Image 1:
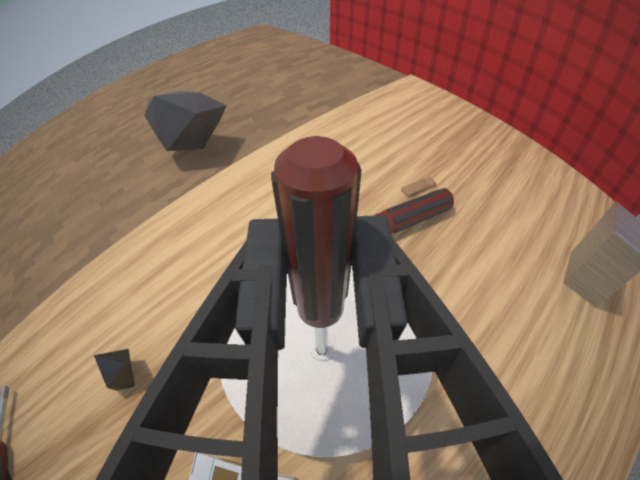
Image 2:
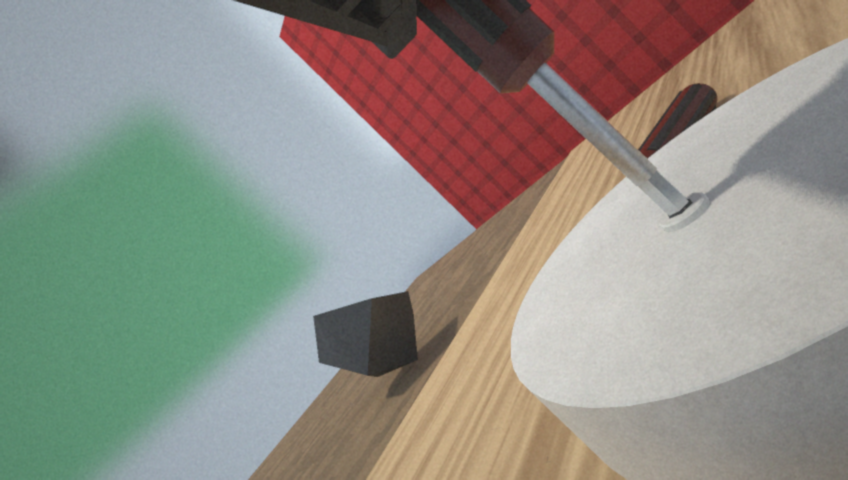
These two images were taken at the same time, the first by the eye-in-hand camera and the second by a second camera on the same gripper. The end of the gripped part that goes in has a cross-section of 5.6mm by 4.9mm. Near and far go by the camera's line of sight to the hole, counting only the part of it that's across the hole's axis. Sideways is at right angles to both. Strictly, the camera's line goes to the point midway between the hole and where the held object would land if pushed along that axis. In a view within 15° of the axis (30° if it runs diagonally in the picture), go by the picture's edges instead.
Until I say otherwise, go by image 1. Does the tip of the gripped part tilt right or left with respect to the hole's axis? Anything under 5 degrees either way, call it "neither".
neither
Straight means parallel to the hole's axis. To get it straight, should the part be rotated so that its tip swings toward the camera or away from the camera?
Away from the camera
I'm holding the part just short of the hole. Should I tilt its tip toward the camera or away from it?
Away from the camera.
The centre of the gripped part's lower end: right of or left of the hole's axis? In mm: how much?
0 mm
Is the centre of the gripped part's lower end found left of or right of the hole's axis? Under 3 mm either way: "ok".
ok
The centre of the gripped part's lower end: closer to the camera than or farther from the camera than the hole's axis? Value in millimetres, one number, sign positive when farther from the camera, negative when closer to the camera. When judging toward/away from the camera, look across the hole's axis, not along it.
0
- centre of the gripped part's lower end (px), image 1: [321, 349]
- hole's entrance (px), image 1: [321, 349]
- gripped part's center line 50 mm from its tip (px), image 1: [320, 302]
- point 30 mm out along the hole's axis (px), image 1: [321, 328]
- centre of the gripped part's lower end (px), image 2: [678, 207]
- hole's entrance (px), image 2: [679, 208]
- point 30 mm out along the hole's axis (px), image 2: [585, 113]
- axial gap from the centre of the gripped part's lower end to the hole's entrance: 0 mm
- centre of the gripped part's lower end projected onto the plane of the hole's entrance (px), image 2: [679, 208]
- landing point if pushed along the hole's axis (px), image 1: [321, 349]
